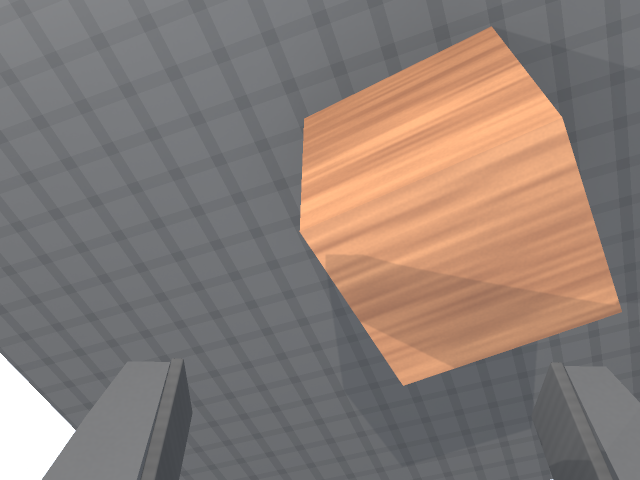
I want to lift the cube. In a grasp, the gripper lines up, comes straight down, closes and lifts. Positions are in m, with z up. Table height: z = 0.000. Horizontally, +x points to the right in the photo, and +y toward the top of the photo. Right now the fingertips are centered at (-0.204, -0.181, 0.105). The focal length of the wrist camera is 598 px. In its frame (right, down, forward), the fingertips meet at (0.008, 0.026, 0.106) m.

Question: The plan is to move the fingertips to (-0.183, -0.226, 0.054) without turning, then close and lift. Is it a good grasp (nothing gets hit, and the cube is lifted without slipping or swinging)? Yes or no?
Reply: No

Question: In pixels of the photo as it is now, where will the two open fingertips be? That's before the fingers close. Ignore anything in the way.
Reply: (314, 349) and (527, 351)

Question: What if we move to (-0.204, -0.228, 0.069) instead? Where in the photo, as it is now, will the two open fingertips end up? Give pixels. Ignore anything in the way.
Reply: (234, 398) and (462, 400)

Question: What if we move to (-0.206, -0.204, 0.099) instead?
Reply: (202, 435) and (500, 437)

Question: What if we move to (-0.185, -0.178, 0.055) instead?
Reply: (302, 215) and (558, 219)

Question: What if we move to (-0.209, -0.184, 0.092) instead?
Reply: (176, 348) and (491, 351)

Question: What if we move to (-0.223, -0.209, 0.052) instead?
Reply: (166, 301) and (391, 304)

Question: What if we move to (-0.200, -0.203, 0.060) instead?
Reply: (246, 306) and (485, 309)

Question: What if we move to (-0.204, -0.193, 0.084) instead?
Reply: (212, 347) and (499, 351)
